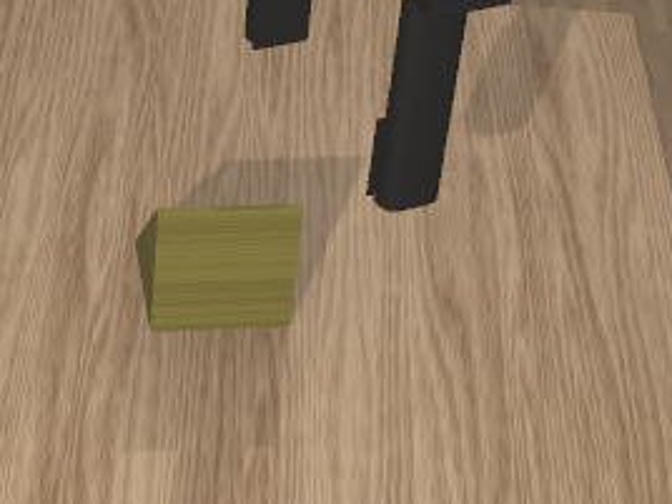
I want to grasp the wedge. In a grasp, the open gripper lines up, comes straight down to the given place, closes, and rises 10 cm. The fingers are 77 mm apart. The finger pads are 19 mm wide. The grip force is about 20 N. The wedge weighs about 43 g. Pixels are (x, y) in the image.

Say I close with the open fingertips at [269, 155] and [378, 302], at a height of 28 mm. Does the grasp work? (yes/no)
no
